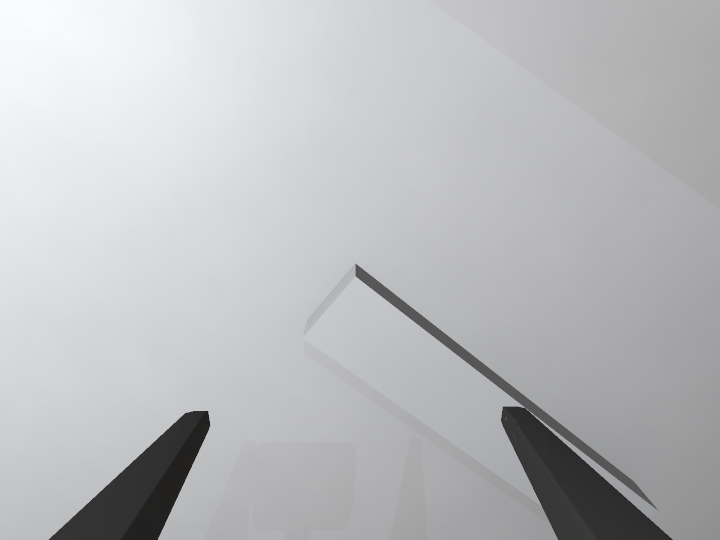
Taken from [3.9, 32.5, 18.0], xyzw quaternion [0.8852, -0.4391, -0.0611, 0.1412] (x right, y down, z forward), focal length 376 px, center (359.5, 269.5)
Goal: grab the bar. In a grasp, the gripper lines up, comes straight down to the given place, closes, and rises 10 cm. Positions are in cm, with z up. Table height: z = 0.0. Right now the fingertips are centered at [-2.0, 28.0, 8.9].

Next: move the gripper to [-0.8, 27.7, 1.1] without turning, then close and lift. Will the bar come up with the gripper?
No

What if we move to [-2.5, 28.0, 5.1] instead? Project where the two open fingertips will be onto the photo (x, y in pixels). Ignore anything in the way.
[238, 360] and [456, 357]

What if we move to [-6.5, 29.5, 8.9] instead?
[93, 493] and [367, 488]

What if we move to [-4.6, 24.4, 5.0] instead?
[287, 441] and [487, 438]

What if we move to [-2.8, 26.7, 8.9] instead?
[232, 458] and [512, 454]

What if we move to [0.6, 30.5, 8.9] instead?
[178, 307] and [502, 303]

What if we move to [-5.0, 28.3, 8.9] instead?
[150, 479] and [427, 474]

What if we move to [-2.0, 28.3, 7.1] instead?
[222, 376] and [475, 373]
